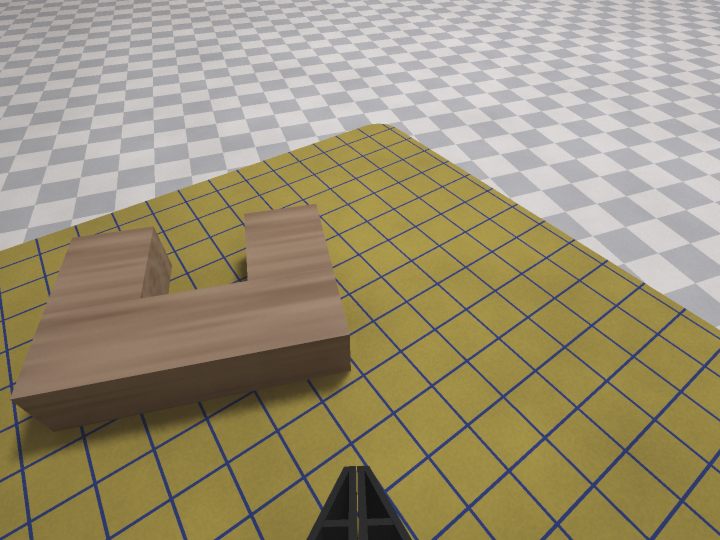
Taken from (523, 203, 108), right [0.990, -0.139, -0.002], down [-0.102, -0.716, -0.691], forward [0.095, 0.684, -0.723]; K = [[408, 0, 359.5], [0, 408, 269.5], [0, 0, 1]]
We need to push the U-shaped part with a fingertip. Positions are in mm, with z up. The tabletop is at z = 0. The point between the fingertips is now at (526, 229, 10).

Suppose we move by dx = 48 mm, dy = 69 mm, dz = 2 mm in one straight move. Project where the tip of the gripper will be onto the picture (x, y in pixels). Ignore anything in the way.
(469, 249)

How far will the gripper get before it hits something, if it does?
All the way
